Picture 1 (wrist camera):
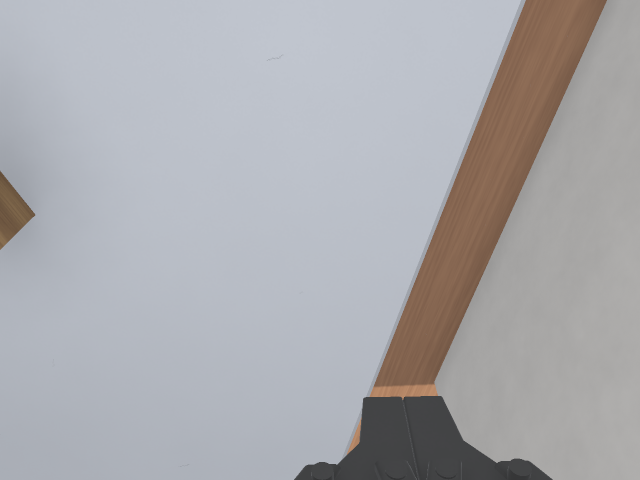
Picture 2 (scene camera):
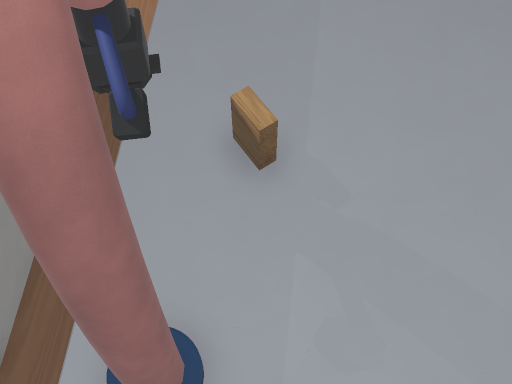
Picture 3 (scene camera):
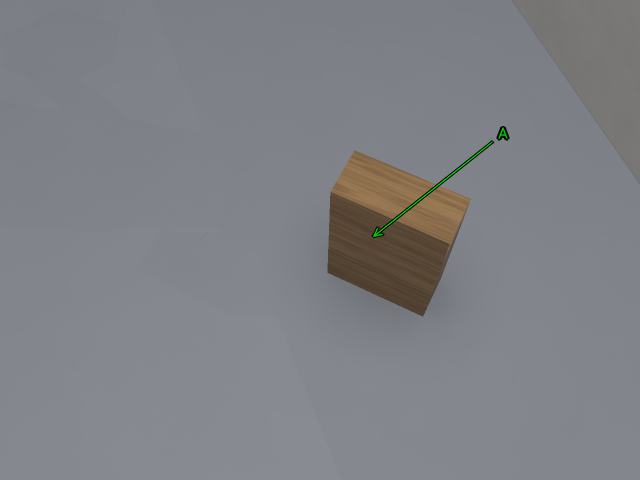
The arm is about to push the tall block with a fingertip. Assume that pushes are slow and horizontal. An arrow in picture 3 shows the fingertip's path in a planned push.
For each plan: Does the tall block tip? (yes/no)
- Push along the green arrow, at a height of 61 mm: yes
